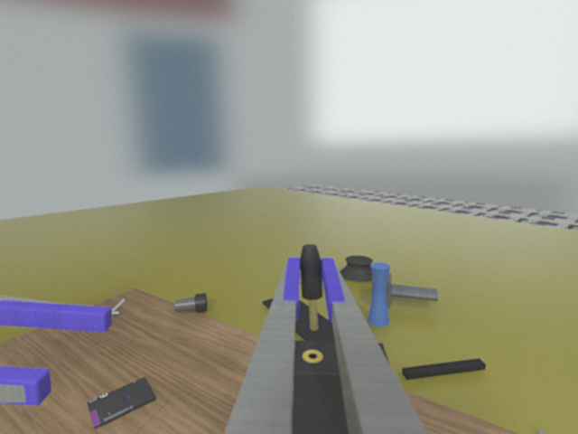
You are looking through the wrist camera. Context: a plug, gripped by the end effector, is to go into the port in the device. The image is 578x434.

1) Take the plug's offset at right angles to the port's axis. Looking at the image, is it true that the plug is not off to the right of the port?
No

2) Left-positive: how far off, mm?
-1 mm

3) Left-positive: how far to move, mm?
1 mm

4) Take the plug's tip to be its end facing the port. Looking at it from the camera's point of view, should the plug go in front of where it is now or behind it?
behind

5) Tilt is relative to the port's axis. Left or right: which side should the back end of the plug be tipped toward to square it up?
Right
